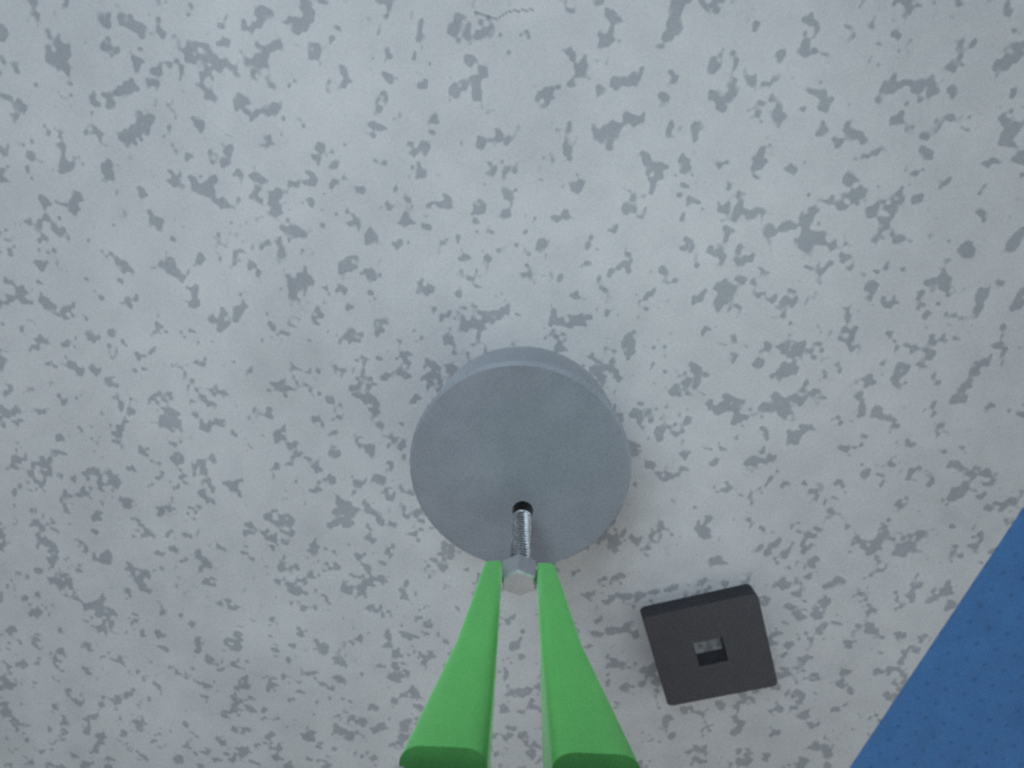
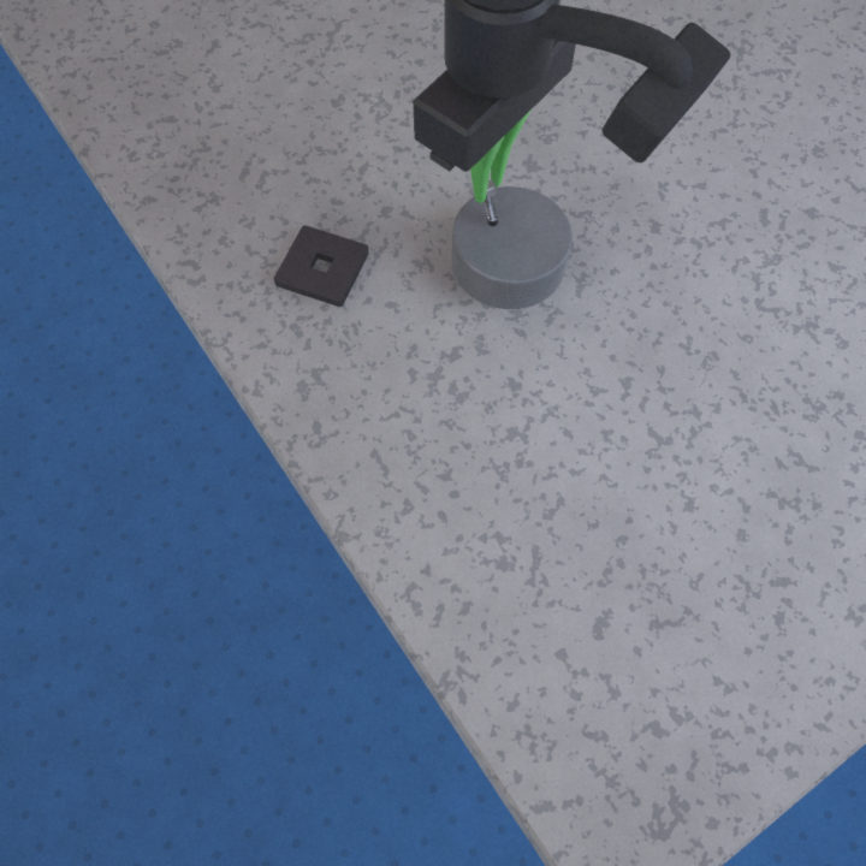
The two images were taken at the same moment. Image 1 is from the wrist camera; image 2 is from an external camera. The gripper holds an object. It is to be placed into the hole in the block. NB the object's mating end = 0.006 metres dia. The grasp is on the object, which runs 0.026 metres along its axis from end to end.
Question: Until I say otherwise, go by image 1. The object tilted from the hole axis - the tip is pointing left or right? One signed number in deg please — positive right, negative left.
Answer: -1
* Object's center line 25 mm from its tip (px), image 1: [519, 582]
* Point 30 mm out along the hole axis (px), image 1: [518, 567]
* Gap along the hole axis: 3.2 mm
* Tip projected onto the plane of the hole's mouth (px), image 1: [522, 511]
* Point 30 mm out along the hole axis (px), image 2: [496, 188]
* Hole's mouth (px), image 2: [492, 221]

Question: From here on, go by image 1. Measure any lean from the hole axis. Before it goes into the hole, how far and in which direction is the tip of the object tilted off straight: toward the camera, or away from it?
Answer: 15° toward the camera
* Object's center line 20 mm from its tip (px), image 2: [488, 192]
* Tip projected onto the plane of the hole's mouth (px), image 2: [492, 221]
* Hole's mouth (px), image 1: [522, 510]
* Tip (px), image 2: [492, 218]
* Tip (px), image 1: [522, 516]

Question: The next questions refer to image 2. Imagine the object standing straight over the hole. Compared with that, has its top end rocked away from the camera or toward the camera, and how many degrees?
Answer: Away from the camera, 8 degrees.

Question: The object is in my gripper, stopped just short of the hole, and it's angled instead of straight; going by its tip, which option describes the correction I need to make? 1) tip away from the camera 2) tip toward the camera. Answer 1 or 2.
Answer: 1
